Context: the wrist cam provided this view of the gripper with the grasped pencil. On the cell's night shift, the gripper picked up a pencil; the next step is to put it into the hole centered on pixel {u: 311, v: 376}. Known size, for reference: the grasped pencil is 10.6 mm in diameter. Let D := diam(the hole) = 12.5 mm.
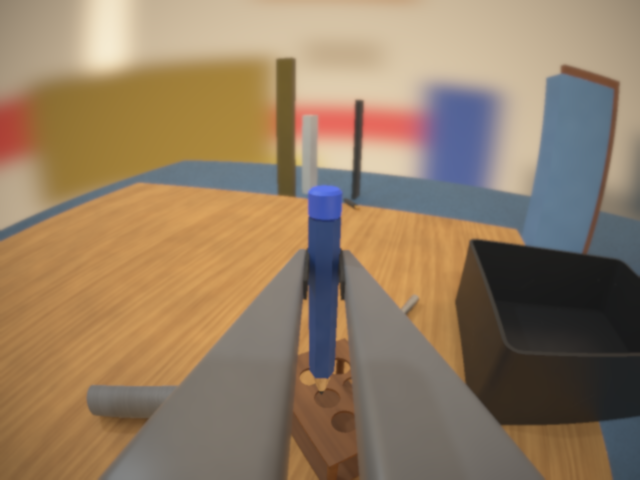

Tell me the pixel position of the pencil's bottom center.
(321, 393)

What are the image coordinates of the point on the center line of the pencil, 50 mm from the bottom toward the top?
(323, 304)

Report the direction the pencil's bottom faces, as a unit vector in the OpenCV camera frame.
[-0.02, 0.92, 0.38]

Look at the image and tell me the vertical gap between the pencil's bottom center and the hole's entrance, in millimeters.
8.0 mm

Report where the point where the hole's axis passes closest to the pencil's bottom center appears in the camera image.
(311, 366)

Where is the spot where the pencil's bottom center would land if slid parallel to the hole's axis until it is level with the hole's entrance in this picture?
(321, 404)

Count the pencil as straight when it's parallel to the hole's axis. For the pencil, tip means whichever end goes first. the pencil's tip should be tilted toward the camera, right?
no

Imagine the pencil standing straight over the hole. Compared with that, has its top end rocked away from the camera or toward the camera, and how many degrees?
Away from the camera, 2 degrees.

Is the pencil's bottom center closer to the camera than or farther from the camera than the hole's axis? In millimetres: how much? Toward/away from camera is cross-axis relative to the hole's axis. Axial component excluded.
closer, 17.8 mm

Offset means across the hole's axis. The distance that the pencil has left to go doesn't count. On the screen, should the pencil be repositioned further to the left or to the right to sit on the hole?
It should be repositioned further to the left.

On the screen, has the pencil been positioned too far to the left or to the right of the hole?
It has been positioned too far to the right.
